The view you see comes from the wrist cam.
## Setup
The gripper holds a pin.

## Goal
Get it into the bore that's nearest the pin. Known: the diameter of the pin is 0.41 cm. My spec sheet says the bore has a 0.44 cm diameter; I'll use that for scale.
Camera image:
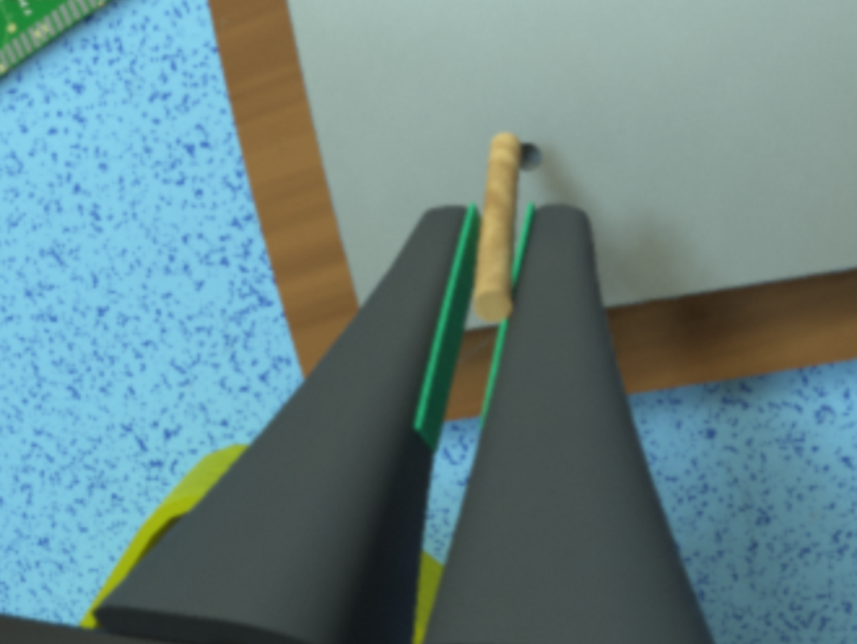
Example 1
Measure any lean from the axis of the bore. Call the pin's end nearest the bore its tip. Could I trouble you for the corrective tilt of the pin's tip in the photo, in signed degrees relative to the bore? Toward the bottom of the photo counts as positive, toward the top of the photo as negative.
+16°

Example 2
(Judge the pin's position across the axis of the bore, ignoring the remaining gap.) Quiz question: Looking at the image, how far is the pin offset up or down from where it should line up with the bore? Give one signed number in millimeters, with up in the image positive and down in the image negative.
+4.3 mm

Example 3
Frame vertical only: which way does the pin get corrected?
Toward the bottom

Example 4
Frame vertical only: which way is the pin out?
Toward the top

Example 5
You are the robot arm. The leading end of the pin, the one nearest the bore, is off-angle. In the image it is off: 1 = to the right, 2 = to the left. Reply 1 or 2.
2

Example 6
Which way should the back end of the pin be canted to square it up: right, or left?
It should be canted left.
